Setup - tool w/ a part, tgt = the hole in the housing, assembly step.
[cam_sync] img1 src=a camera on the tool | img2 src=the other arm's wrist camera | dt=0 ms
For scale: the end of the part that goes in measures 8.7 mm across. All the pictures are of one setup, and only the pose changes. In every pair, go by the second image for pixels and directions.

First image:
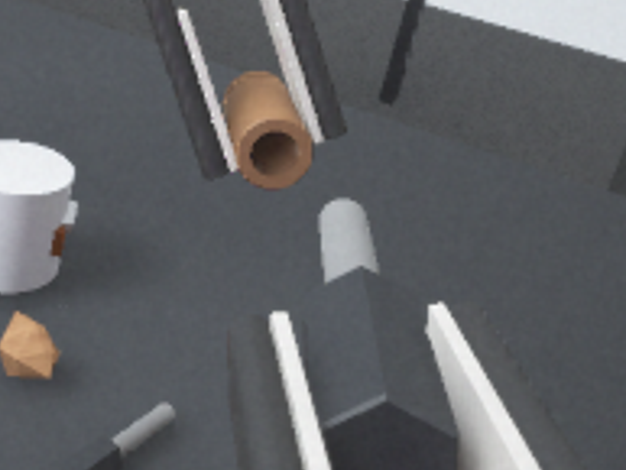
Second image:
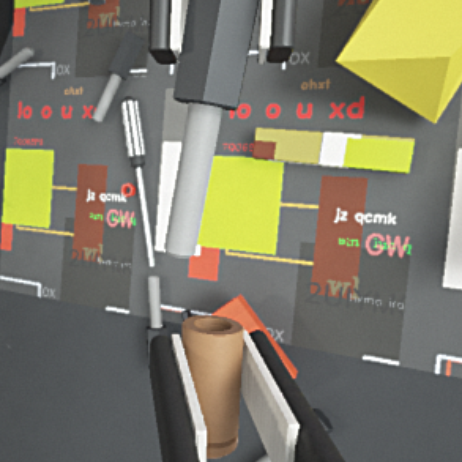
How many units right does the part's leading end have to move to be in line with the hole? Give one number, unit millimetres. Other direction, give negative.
10
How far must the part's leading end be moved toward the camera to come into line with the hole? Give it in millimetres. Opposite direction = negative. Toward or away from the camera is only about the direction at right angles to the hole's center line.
8
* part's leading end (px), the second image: [178, 255]

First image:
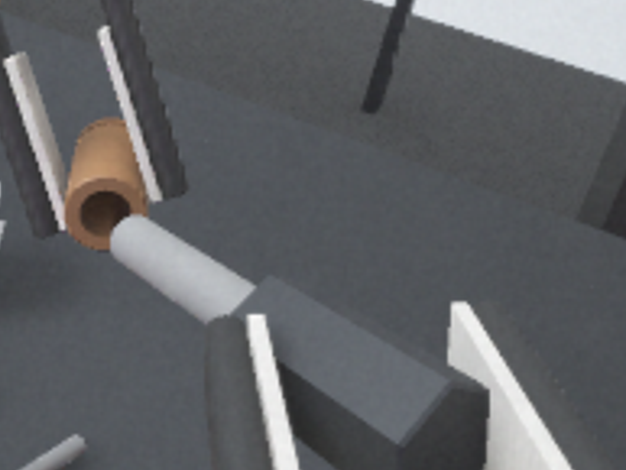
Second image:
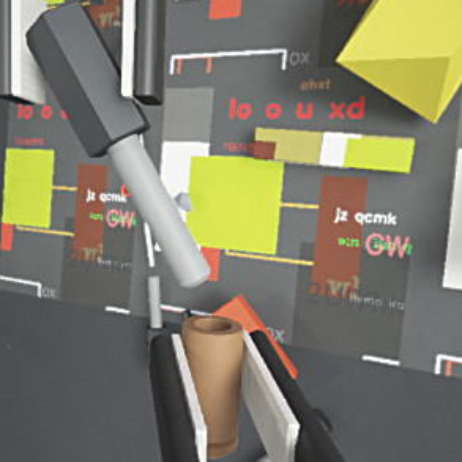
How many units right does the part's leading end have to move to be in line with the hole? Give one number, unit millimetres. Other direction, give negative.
4
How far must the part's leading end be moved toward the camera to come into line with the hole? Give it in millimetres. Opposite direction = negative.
-1
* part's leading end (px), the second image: [197, 282]

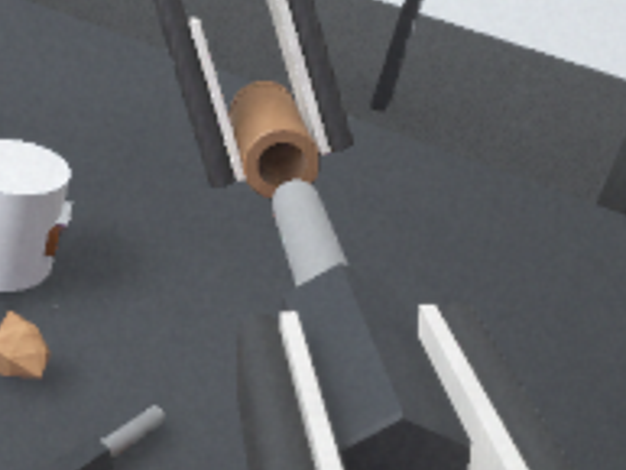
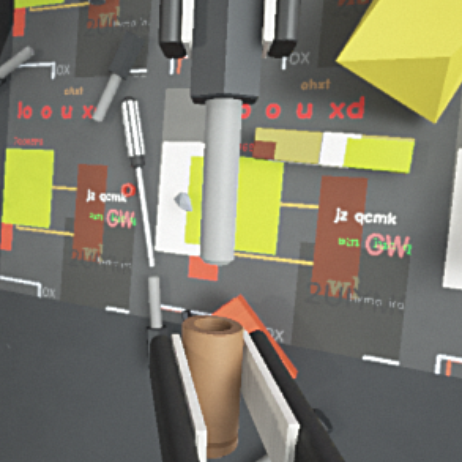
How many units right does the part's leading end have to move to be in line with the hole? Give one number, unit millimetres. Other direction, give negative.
0
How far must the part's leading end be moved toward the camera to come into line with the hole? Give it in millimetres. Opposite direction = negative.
0
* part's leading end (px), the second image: [216, 262]

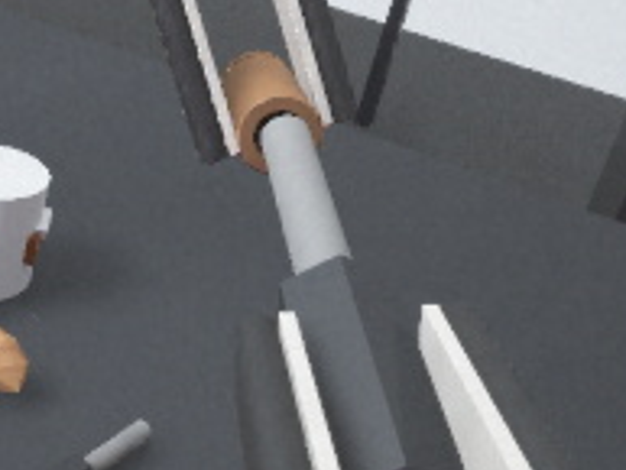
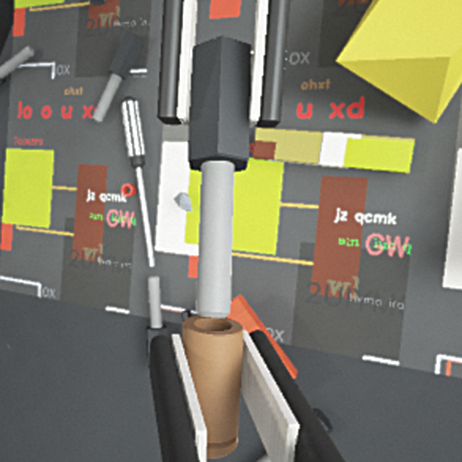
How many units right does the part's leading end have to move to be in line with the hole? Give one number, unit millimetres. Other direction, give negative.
0
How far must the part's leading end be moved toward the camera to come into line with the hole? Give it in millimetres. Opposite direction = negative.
-2
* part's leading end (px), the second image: [212, 317]

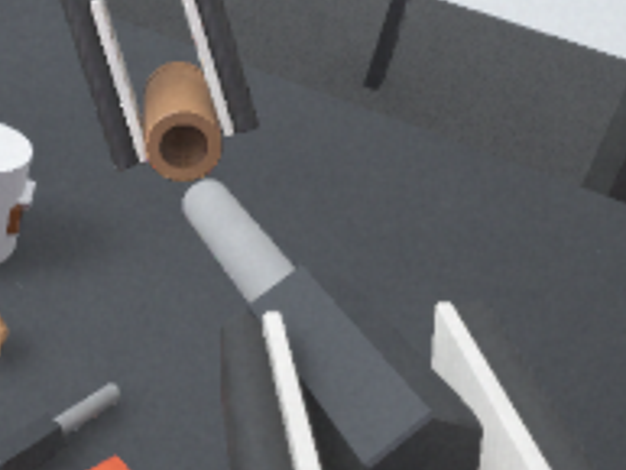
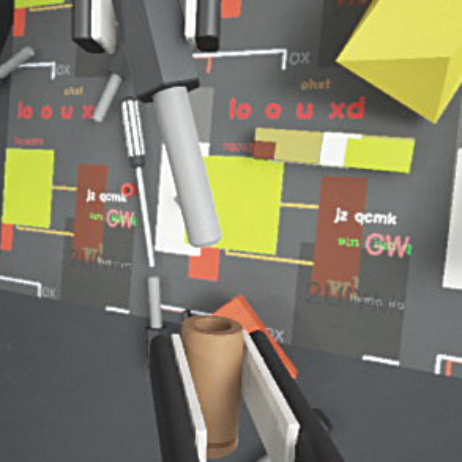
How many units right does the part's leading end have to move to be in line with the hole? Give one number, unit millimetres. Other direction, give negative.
3
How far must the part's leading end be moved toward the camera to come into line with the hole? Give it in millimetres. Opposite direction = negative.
2
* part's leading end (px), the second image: [206, 245]

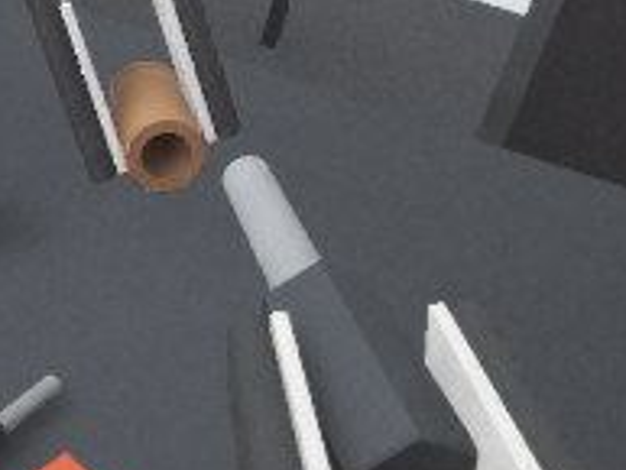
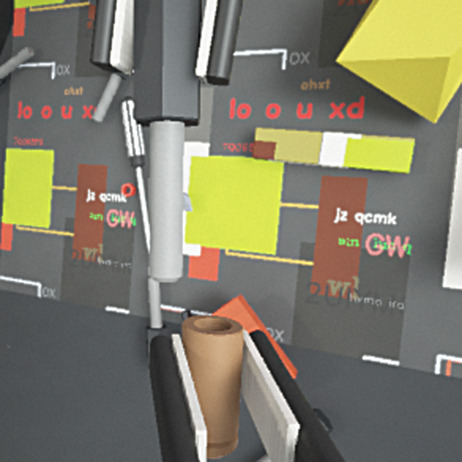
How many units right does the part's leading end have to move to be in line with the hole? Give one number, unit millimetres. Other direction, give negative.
13
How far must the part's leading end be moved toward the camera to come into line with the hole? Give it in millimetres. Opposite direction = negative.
0
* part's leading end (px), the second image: [165, 280]
